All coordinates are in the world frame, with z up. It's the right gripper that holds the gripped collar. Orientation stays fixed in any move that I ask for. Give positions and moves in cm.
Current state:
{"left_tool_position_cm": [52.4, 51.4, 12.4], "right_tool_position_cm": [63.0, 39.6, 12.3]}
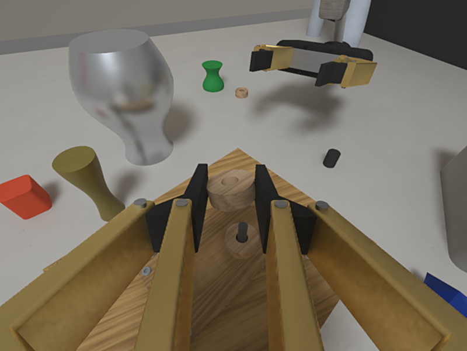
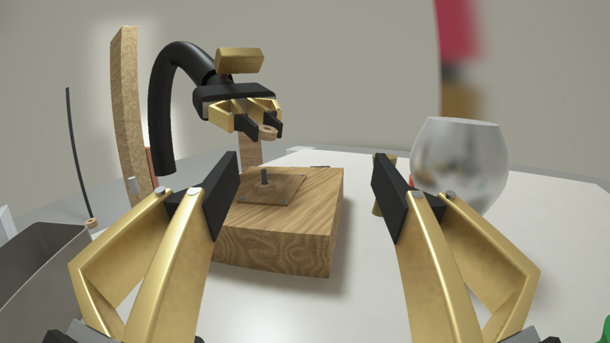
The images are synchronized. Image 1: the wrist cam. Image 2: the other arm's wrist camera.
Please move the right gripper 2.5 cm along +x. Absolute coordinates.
[65.5, 39.6, 12.3]

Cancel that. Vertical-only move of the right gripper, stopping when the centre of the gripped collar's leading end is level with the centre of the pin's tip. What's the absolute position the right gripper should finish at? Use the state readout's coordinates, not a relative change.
[63.0, 39.6, 8.6]
